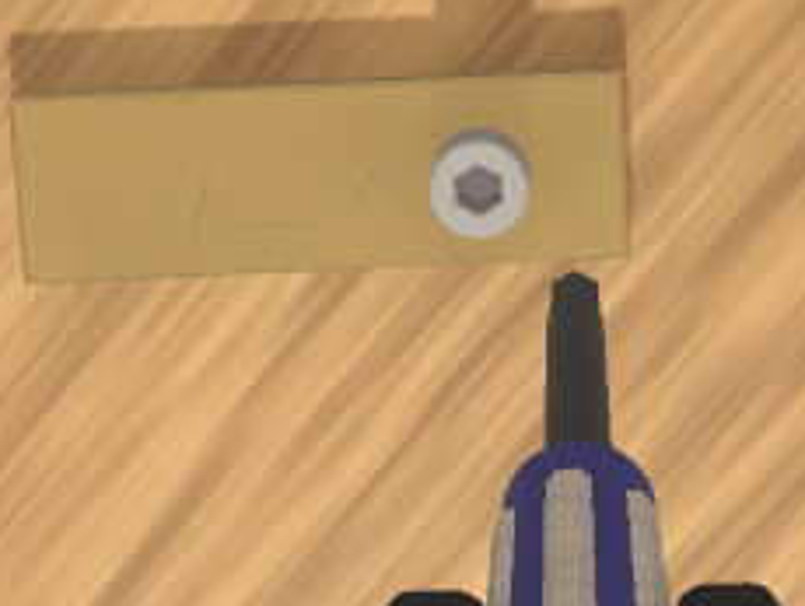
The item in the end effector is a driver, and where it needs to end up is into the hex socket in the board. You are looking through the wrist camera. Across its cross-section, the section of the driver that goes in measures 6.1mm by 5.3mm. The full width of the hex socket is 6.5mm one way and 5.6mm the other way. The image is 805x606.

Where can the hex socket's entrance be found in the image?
(478, 190)

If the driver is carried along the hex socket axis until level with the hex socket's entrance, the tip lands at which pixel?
(573, 234)

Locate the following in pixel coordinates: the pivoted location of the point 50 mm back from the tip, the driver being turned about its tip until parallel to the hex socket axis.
(577, 473)

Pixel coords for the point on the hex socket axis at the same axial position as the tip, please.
(467, 245)

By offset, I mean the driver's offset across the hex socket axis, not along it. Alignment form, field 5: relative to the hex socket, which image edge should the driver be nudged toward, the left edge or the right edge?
Left edge

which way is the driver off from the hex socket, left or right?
right

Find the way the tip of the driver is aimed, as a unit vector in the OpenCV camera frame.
[-0.02, -0.17, 0.98]

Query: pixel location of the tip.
(574, 294)

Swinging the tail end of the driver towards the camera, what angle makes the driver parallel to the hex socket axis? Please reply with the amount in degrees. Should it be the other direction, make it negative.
1.0

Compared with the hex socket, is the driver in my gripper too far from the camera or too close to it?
It's too far from the camera.

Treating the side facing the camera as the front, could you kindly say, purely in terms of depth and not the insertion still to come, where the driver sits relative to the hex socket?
Behind it
